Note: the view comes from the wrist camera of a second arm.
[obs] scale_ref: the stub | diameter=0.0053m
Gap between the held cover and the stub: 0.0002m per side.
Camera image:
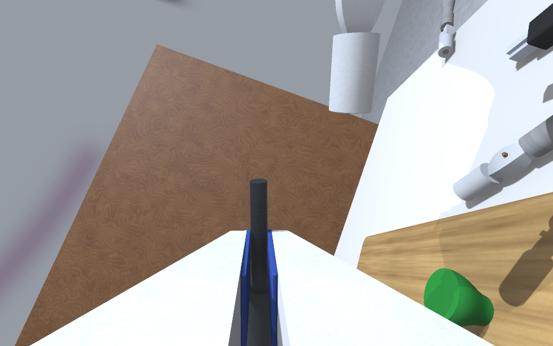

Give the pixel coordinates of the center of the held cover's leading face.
(349, 111)

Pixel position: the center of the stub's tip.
(258, 180)

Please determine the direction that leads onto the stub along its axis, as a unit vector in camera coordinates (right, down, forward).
[0.00, 0.97, 0.23]

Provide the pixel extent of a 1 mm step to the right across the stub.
3.3

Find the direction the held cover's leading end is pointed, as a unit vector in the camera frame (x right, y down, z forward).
[0.01, 0.94, 0.34]

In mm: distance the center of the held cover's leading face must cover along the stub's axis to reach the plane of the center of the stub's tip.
20.1 mm

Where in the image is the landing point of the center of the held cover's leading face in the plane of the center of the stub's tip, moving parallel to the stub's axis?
(345, 171)

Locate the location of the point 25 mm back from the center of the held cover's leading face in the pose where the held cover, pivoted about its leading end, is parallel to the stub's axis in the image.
(355, 27)

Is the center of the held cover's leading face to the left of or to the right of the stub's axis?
right

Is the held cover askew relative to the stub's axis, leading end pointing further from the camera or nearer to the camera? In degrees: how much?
further, 7°

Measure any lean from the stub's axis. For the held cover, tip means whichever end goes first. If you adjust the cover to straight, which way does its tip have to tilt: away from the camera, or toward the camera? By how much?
Toward the camera, 7 degrees

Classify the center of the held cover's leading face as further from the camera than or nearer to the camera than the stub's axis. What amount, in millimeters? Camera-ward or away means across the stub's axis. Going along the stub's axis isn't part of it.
further, 16.8 mm

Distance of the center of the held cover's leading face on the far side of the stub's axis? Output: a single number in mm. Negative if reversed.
16.8
